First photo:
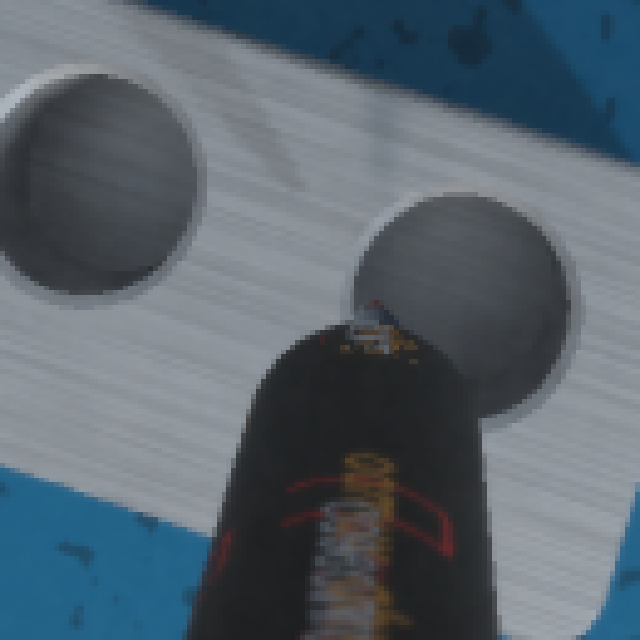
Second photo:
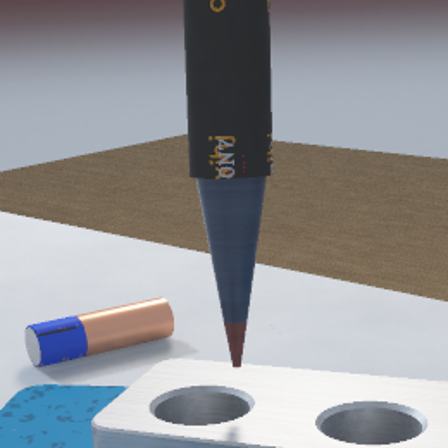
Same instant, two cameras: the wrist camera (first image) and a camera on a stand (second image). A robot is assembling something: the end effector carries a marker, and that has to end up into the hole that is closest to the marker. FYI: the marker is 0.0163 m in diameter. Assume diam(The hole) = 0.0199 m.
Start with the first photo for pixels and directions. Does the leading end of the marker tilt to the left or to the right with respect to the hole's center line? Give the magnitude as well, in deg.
0°
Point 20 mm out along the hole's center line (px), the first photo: [466, 335]

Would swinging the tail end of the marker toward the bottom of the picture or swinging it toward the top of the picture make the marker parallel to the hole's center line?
Up

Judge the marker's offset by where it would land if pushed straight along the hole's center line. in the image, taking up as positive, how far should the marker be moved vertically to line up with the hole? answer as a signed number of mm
-0.7 mm

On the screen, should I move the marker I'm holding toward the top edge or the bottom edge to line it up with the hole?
bottom
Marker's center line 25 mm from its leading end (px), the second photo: [233, 244]
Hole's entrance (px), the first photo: [461, 307]
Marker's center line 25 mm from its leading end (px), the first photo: [368, 389]

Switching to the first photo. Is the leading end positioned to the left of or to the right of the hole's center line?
Left
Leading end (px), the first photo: [375, 310]
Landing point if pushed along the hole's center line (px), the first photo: [377, 299]
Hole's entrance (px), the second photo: [201, 404]
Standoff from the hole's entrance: 8.4 mm
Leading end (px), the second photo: [236, 366]
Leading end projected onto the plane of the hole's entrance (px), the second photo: [238, 405]
